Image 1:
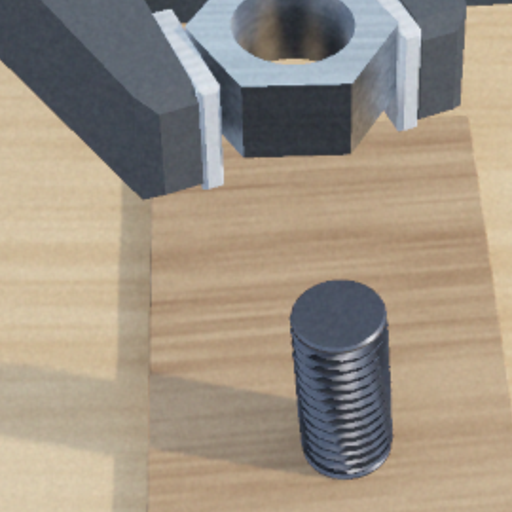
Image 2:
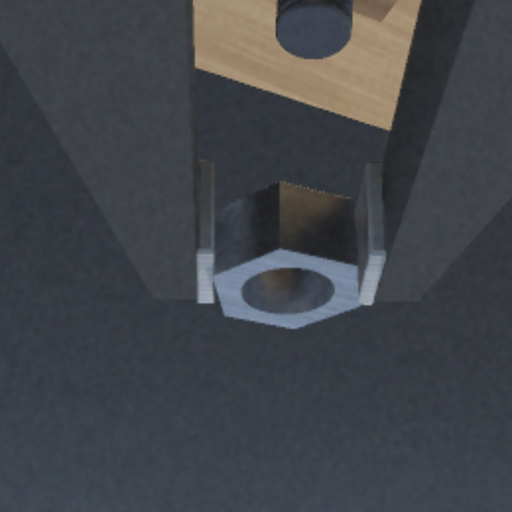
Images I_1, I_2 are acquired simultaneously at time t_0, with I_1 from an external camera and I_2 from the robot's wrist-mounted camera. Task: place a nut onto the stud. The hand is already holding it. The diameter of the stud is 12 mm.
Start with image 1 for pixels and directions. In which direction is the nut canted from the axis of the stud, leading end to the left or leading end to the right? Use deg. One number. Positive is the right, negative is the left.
-3

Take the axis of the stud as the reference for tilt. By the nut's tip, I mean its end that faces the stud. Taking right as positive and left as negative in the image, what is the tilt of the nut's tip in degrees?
-3°

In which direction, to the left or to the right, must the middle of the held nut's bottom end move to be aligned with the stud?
Right

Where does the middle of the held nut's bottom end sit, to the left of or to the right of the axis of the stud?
Left

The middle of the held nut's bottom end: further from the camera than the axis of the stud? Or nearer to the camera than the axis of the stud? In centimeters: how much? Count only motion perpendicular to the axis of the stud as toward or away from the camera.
Further, 0.1 cm
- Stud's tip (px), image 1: (338, 313)
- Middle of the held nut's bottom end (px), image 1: (293, 97)
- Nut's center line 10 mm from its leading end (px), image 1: (293, 26)
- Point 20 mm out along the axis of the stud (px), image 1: (330, 197)
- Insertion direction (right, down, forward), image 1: [-0.04, 0.71, 0.70]
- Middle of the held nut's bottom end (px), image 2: (286, 226)
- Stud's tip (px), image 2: (313, 33)
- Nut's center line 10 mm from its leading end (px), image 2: (287, 290)
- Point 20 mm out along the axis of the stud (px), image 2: (308, 146)
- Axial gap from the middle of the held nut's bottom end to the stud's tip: 3.5 cm
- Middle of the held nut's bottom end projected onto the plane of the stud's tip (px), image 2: (297, 23)
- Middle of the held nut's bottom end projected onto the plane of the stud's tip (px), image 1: (311, 309)

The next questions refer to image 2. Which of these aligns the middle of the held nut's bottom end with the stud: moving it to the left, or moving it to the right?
Right

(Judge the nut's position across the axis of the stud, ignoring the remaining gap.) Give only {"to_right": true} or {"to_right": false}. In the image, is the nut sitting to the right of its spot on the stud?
{"to_right": false}

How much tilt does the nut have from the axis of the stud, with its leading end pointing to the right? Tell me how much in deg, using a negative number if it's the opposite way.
-3

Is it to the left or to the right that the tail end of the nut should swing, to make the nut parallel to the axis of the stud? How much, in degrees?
Left, 3°
